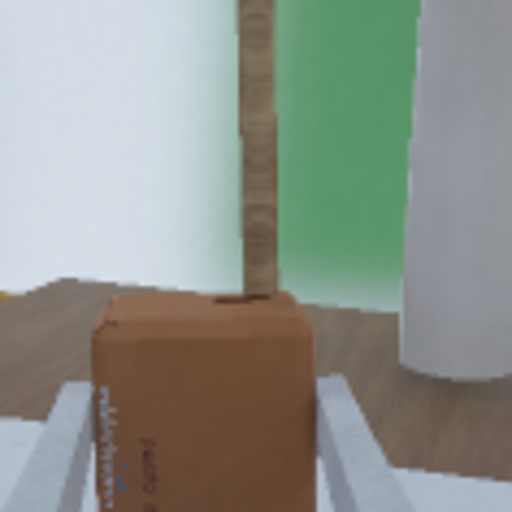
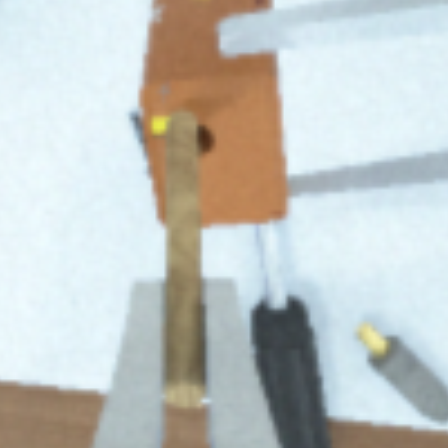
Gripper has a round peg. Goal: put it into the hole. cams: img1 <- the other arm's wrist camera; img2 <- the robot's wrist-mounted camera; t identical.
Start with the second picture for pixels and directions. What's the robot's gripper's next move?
Tilt the round peg's rear end 2 deg to the left, pivoting on its tip. Shift the round peg 2.6 mm to the right and 3.5 mm further from the camera. Then slide it straight in.
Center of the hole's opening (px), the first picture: (234, 300)
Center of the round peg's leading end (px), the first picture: (261, 296)
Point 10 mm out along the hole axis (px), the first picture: (233, 230)
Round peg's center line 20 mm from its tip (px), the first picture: (258, 157)
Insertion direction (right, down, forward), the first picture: [0.02, 0.98, 0.18]
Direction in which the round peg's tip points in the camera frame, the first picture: [0.03, 0.97, 0.22]
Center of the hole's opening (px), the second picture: (196, 140)
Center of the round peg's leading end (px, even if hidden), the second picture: (181, 122)
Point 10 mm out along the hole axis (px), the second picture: (194, 172)
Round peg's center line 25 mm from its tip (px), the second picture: (182, 207)
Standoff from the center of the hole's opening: 0.2 mm
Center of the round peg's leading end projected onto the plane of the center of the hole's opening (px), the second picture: (181, 121)
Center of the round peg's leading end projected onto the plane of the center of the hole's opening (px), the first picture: (261, 297)
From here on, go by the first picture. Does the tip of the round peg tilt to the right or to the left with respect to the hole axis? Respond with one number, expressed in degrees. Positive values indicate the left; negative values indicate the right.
0
